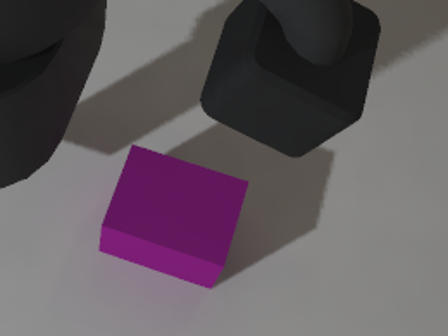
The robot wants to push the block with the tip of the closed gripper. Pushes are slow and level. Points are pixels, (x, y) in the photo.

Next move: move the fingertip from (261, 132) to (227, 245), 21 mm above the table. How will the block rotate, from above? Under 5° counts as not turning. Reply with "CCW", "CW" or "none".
CW
